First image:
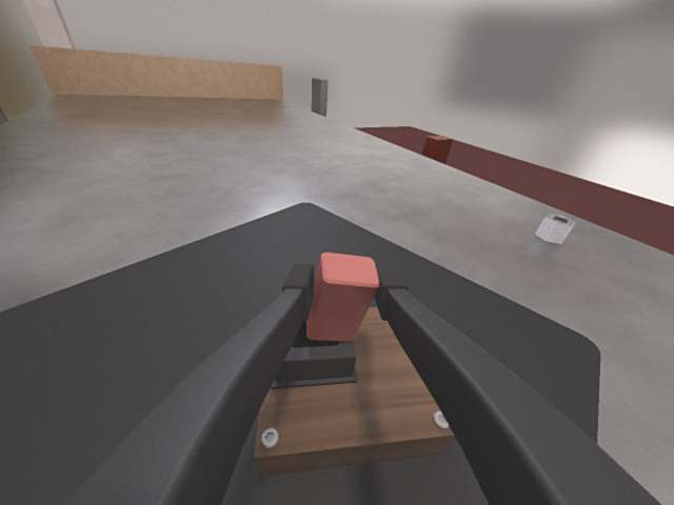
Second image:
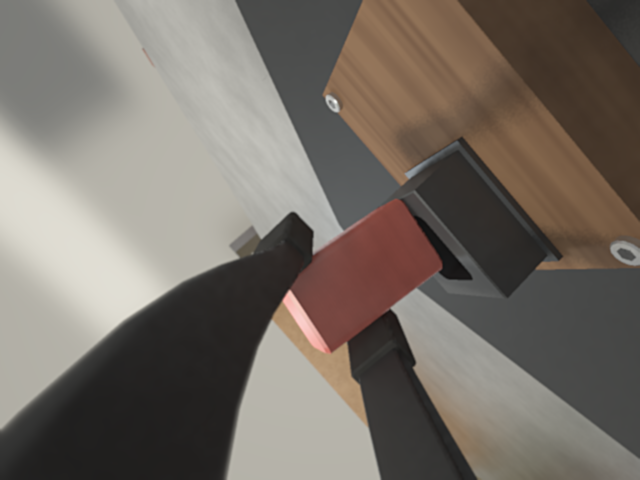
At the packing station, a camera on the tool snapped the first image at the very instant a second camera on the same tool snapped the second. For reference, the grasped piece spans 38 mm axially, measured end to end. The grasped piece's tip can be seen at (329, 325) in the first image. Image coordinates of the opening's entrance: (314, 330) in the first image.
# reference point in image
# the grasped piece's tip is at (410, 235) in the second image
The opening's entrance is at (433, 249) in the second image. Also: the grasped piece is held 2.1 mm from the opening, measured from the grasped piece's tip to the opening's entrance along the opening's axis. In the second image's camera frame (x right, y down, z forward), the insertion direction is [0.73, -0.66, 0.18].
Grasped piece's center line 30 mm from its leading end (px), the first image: (345, 282)
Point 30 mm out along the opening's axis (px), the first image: (316, 283)
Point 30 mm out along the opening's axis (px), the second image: (355, 325)
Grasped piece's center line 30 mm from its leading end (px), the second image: (323, 297)
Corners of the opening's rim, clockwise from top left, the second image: (394, 222), (419, 213), (476, 280), (444, 279)
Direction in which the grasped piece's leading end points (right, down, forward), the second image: [0.80, -0.53, 0.27]
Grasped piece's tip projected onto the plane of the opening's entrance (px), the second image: (415, 230)
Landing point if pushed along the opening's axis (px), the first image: (329, 328)
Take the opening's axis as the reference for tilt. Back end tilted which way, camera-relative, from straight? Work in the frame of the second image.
Toward the camera.
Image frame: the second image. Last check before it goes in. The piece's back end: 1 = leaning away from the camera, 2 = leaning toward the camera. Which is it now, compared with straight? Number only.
2
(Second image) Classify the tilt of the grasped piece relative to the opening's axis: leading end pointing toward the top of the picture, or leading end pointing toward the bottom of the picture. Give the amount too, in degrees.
Down, 7 degrees
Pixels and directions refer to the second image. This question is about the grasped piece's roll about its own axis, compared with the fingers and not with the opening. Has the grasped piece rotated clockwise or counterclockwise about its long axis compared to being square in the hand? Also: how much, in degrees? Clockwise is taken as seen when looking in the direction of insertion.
Counterclockwise, 6 degrees
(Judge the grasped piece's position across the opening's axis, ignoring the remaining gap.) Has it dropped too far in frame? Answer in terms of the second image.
No
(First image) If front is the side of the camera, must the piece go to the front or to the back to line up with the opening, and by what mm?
To the front, 1.6 mm.
